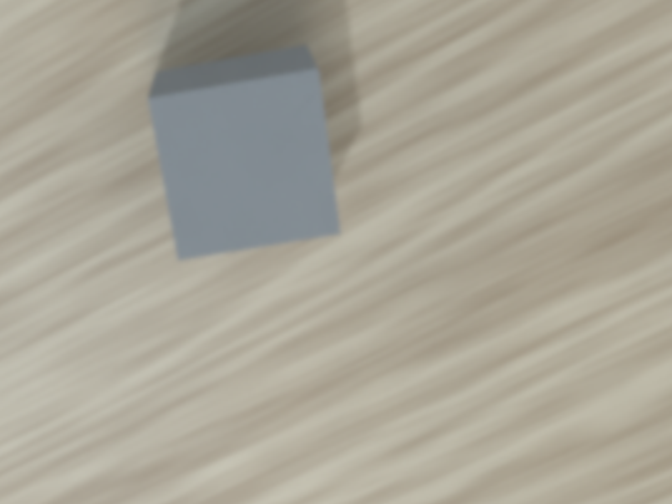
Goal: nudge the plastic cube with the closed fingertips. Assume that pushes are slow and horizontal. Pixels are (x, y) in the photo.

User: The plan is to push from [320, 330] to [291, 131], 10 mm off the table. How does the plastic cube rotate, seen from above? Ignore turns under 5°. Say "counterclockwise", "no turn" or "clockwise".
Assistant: counterclockwise
